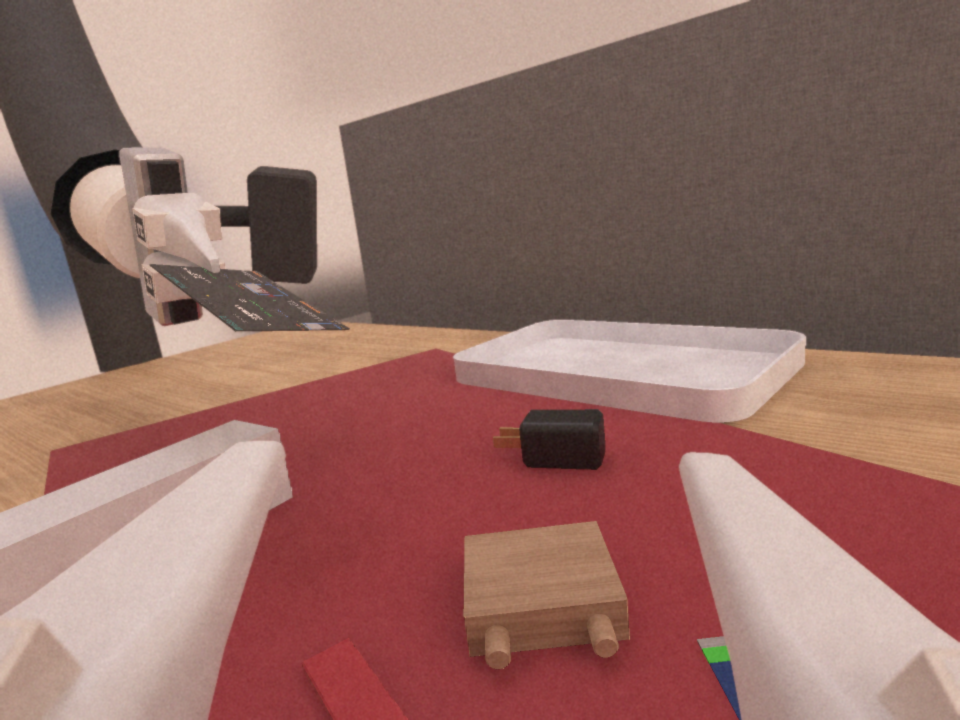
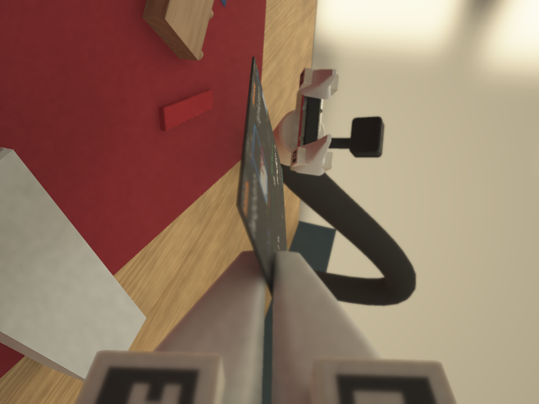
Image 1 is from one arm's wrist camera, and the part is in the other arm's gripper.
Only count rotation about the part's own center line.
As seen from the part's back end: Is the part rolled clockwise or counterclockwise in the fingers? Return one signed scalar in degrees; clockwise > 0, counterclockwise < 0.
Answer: -13.5
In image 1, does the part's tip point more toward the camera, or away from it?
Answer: Toward
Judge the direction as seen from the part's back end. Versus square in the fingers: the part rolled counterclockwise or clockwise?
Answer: Counterclockwise
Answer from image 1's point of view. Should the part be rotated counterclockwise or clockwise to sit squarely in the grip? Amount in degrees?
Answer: Counterclockwise, 13.5°
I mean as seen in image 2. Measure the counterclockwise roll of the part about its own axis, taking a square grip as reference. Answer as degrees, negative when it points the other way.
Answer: 13.5
